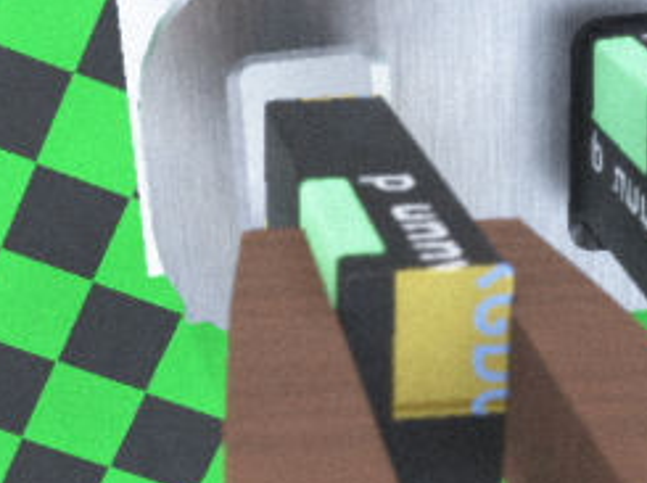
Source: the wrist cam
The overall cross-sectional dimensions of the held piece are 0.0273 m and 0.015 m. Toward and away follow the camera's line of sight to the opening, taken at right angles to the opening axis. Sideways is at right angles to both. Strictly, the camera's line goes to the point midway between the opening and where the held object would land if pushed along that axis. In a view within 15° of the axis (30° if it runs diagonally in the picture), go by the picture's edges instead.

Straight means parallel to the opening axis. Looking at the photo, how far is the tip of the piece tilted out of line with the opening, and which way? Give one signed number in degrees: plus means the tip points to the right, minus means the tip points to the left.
-2°
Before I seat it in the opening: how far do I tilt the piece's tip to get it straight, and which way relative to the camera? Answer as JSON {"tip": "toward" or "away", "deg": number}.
{"tip": "toward", "deg": 2}
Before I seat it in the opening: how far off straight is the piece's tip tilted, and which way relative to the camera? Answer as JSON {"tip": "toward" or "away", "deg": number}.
{"tip": "away", "deg": 2}
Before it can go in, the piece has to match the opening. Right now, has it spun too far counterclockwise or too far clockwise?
clockwise
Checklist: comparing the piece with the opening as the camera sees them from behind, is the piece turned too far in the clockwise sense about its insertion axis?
Yes
